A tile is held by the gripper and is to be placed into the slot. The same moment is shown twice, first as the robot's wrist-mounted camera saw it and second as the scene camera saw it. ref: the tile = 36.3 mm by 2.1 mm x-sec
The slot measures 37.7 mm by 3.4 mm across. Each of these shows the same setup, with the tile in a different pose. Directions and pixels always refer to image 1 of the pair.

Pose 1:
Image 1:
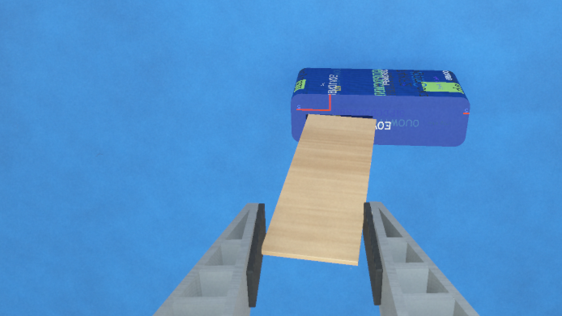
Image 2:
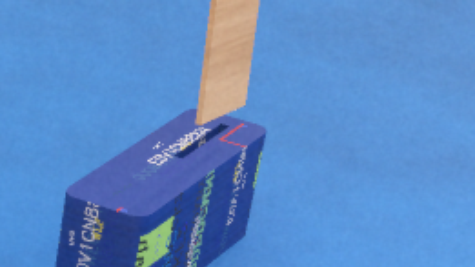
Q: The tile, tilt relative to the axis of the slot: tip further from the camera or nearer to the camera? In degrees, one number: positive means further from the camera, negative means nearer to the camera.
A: -6.1

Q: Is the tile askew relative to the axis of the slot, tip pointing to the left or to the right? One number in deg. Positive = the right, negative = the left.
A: +6.1

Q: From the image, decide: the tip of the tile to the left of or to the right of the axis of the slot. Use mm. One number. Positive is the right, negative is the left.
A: +1.6

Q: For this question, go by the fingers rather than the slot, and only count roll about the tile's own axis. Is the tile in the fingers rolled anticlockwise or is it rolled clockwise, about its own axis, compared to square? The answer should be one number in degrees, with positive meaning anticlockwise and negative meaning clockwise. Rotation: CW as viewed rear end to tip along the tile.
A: +0.9

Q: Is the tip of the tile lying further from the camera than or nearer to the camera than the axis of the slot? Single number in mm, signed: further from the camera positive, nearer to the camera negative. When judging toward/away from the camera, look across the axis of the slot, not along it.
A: -5.7
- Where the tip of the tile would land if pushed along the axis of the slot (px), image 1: (342, 108)

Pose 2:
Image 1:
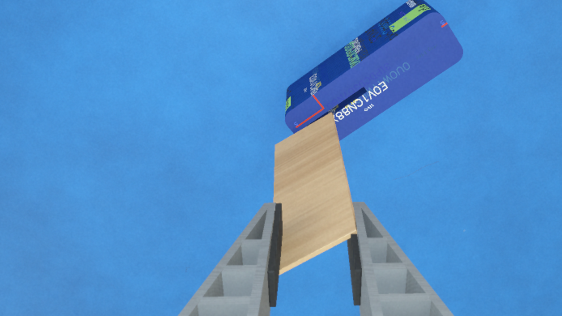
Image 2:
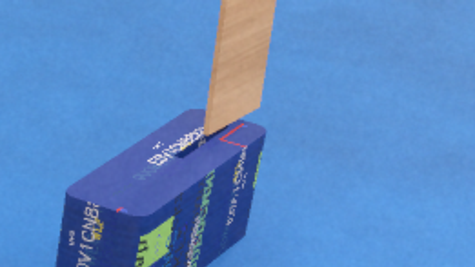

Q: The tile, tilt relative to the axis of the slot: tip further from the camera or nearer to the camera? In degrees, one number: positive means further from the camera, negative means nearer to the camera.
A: -2.2

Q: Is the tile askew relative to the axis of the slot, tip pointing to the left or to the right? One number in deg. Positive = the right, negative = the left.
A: -1.4

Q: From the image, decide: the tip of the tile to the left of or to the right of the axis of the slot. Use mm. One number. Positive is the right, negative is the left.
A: -18.7

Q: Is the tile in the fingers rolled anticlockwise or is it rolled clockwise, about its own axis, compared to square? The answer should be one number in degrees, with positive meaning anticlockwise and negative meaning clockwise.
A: +31.5

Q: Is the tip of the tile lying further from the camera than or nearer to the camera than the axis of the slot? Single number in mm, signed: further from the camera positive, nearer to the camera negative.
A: +9.9
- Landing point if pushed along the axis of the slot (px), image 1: (303, 129)

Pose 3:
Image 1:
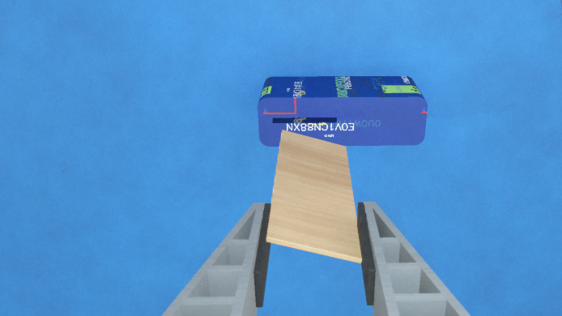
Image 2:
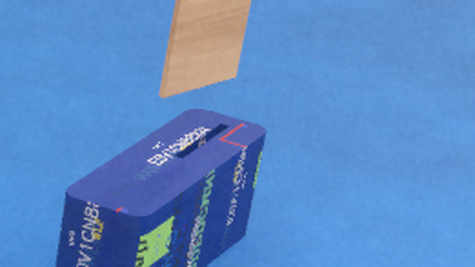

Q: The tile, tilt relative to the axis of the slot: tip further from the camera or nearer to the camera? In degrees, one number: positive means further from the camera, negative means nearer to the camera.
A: +0.4

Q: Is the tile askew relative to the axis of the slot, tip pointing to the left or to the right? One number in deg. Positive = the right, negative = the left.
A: 0.0

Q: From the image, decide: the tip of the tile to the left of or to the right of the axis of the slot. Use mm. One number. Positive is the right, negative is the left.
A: +5.3

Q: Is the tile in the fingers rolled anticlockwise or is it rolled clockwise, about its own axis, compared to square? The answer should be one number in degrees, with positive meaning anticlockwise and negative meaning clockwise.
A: -16.6

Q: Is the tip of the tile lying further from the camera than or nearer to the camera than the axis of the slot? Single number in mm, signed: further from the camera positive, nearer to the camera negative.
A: +2.8
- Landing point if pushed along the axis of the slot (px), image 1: (313, 124)

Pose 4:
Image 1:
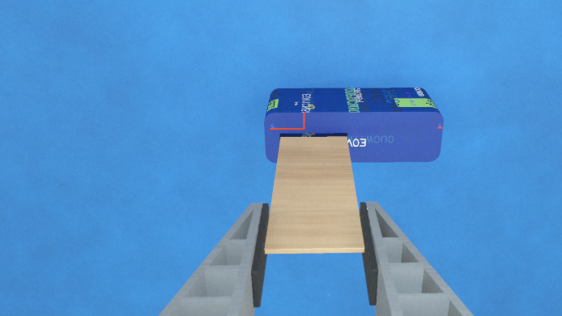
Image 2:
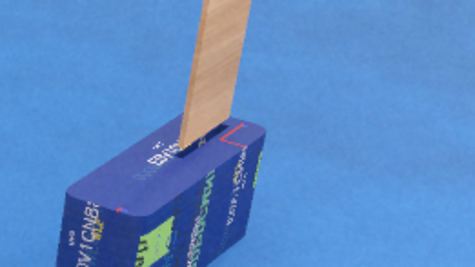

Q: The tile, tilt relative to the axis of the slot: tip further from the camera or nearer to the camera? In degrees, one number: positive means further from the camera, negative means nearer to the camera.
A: 0.0

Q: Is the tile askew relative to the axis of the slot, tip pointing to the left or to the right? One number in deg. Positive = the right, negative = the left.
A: 0.0

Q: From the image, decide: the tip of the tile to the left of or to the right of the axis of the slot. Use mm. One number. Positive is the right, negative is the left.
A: 0.0

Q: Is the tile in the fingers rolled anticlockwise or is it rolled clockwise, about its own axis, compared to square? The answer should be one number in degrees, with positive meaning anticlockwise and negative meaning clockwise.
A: 0.0

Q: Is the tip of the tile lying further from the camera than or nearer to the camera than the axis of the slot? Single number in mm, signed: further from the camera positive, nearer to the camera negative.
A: 0.0
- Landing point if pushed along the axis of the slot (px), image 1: (313, 136)

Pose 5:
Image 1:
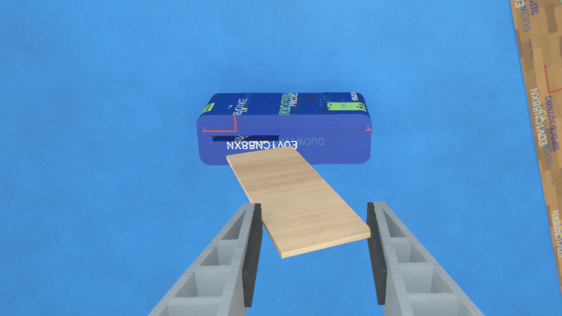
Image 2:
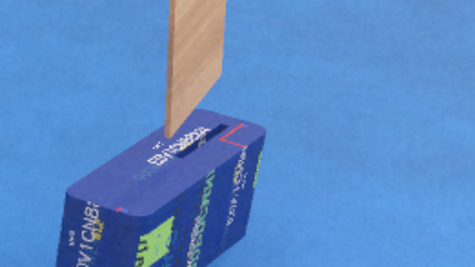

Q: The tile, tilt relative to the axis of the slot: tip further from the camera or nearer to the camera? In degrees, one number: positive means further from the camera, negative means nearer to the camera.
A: +9.0

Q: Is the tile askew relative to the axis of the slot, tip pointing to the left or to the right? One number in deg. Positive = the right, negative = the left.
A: -19.1

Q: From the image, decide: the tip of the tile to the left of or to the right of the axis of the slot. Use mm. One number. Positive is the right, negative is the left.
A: +9.6

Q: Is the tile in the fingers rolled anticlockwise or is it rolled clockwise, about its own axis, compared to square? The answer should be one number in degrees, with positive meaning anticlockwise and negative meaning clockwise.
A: +0.5
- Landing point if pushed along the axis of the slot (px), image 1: (262, 140)

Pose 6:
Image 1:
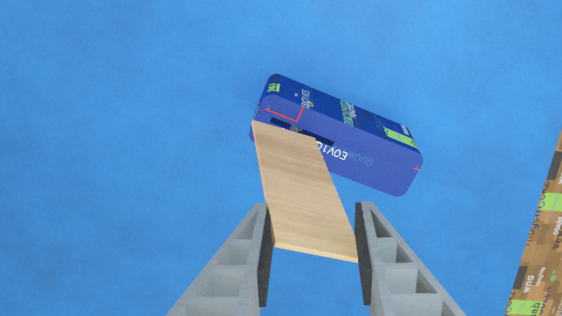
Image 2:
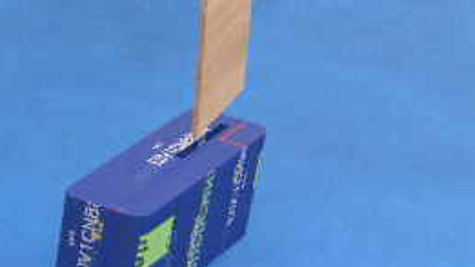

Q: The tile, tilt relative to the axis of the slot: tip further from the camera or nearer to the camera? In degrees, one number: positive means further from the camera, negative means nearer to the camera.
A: -4.5

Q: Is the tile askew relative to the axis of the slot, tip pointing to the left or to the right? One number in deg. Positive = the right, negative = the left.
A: -10.8

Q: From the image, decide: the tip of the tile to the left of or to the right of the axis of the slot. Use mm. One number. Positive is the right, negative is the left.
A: -10.2

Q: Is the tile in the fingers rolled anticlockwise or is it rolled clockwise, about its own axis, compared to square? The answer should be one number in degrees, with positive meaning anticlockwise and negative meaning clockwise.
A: -23.7

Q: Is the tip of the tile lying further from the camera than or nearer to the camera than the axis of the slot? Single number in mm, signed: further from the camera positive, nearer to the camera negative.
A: -3.0
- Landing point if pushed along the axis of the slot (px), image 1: (284, 125)
